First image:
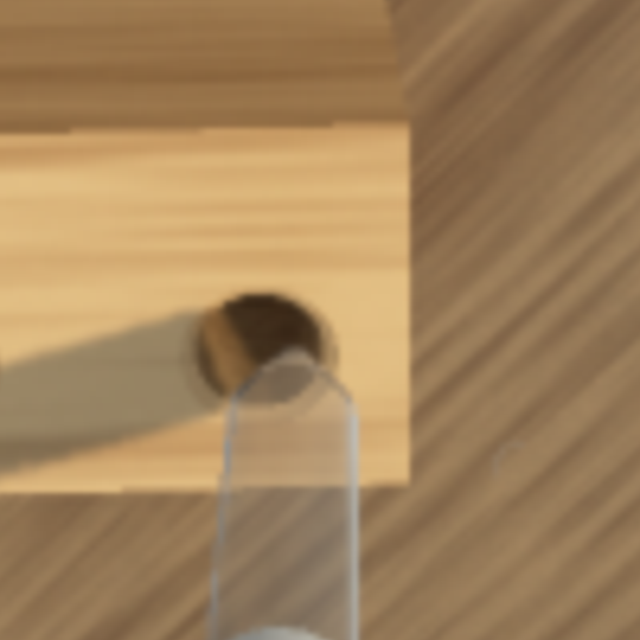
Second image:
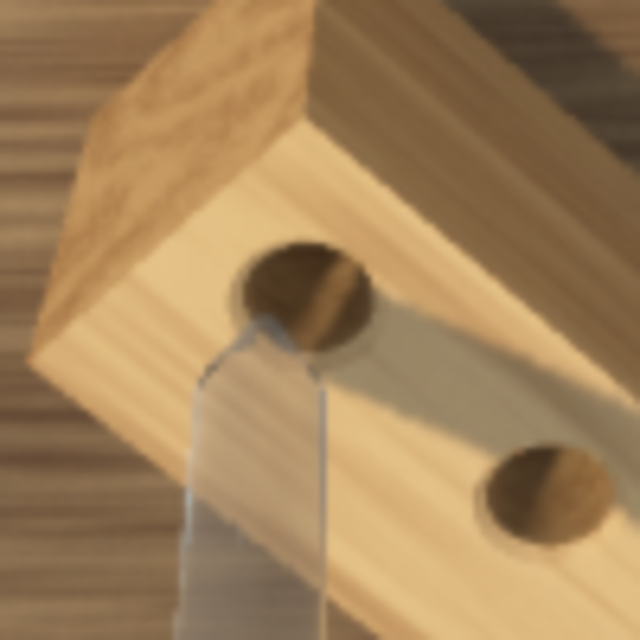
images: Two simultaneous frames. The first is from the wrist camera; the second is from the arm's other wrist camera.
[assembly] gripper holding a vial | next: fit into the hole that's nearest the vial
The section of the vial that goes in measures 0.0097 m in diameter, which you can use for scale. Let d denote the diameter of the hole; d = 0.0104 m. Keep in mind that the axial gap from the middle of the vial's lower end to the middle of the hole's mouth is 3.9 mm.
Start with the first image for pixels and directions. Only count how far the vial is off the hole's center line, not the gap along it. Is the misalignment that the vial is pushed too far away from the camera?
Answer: No
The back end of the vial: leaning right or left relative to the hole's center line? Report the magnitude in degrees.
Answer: 3 deg left
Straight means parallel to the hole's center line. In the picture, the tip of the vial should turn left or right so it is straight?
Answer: left
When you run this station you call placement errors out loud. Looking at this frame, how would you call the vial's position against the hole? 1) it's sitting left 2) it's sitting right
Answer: 2
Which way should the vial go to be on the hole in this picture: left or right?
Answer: left
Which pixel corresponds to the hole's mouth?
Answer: (259, 358)
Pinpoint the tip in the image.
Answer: (295, 361)
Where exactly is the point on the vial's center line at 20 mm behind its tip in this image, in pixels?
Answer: (288, 508)
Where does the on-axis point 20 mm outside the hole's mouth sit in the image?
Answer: (264, 500)
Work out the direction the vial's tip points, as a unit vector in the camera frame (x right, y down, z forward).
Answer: [0.04, -0.34, 0.94]
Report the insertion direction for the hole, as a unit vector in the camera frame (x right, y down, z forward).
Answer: [-0.02, -0.34, 0.94]
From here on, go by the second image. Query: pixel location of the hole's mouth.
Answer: (308, 306)
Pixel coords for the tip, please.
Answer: (263, 327)
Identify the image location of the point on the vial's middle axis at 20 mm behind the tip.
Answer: (256, 506)
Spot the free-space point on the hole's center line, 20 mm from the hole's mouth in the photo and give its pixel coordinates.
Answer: (294, 469)
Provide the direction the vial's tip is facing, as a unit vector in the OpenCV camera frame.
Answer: [0.03, -0.49, 0.87]
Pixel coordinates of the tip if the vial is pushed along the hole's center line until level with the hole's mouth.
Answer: (266, 299)
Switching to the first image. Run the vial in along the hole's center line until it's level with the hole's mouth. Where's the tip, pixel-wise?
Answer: (293, 336)
